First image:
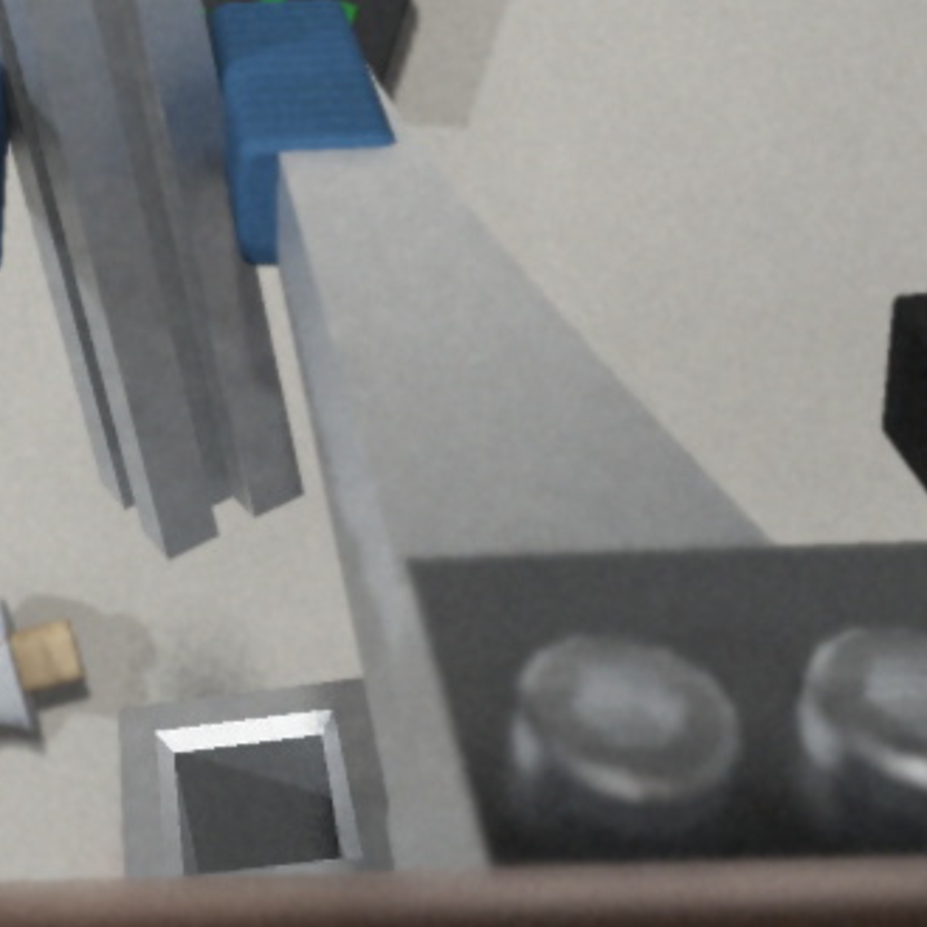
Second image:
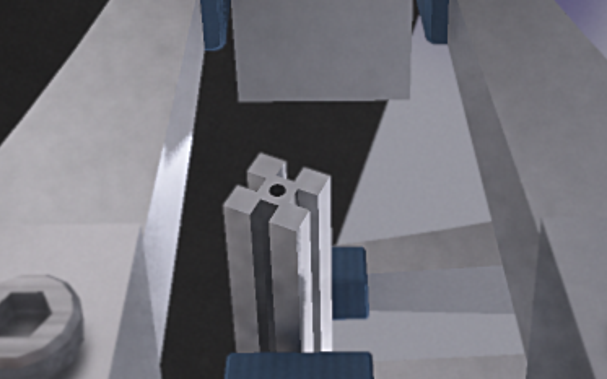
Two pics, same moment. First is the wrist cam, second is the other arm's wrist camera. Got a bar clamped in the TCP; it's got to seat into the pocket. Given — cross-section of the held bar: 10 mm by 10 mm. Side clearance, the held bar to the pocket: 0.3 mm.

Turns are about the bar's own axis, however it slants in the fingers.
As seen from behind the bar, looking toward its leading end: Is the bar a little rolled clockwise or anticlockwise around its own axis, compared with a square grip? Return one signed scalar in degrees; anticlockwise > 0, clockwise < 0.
24
